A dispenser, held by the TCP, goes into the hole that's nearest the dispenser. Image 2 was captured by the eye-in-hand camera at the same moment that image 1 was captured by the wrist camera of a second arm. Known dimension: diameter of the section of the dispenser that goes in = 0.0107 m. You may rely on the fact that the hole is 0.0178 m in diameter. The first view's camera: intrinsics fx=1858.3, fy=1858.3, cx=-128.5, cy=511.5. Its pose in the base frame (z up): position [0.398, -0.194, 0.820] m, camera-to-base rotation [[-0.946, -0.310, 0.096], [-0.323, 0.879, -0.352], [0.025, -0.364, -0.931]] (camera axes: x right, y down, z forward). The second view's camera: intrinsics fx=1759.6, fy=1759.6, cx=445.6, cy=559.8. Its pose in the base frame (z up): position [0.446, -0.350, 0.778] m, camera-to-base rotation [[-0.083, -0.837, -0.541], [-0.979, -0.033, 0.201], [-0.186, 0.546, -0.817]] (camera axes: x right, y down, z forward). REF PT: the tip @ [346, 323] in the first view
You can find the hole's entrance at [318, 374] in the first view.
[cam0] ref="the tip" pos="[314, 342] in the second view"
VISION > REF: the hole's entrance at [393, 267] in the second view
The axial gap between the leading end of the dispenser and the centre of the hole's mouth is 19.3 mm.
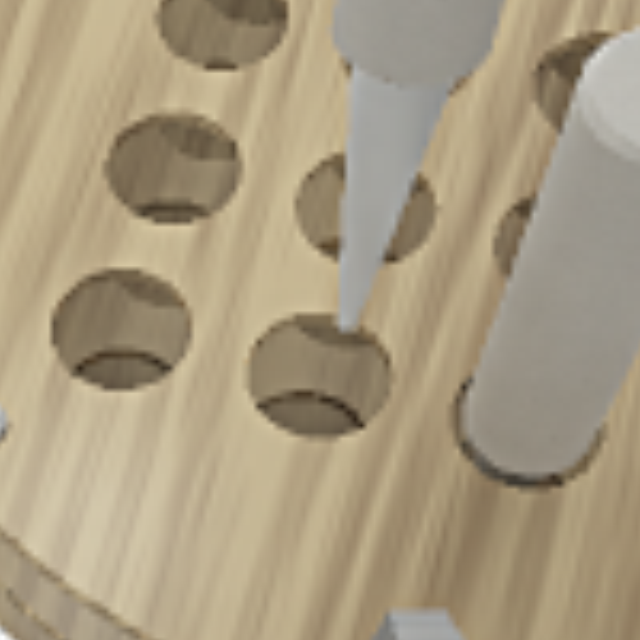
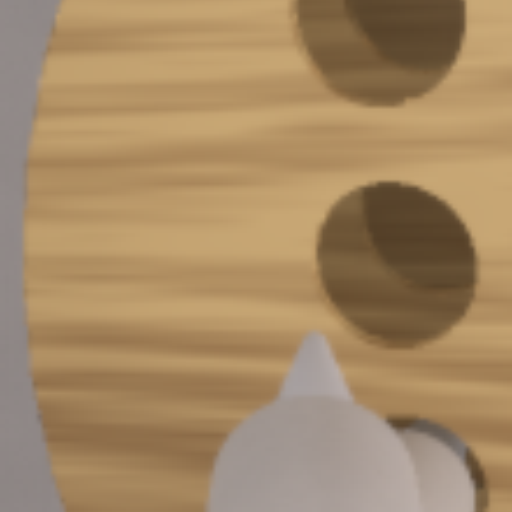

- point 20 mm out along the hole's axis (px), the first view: [335, 291]
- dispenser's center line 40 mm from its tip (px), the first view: [411, 31]
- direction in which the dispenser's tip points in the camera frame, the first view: [0.04, 0.63, 0.78]
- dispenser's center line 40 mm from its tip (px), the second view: [314, 495]
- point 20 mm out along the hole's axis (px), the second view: [345, 322]
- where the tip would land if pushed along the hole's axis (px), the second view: [363, 287]
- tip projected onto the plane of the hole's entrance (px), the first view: [329, 402]
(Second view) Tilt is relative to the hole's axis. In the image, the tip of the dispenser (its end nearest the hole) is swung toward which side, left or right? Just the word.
left
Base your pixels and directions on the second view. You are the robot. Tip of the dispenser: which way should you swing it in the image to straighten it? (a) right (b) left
a
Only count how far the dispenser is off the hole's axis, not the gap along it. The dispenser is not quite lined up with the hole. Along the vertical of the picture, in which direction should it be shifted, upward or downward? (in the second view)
Upward
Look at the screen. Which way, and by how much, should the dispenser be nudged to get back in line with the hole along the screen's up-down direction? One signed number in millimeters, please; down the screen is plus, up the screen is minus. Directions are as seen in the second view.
-2.4 mm
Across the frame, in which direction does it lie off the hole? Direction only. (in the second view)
left
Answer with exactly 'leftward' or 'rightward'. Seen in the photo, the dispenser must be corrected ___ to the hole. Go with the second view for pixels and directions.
rightward
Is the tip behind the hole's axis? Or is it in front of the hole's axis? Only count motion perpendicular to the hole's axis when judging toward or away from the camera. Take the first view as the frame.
in front
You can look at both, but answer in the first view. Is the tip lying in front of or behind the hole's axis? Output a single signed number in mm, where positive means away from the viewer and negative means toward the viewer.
-3.5
